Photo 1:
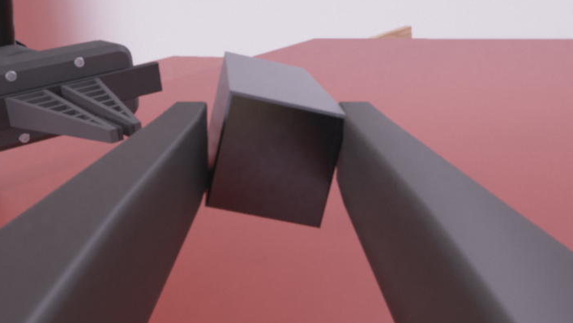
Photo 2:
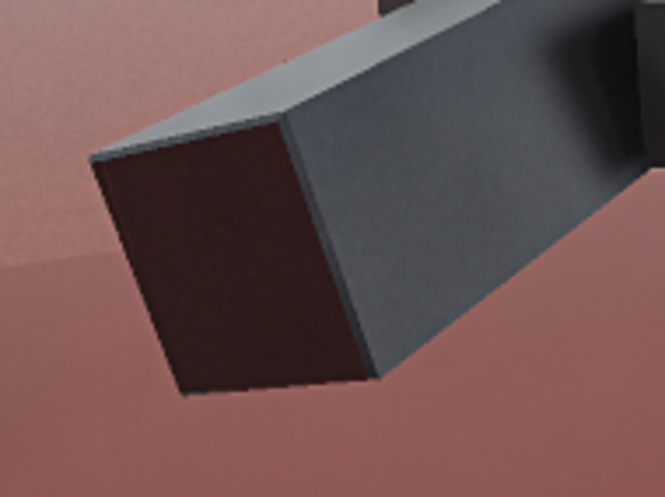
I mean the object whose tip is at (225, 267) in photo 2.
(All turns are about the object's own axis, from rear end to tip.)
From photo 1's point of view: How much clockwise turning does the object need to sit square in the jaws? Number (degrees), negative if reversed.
-13
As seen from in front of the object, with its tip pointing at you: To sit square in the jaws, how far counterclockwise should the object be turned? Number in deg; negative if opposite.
-13
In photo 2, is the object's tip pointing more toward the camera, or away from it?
Toward
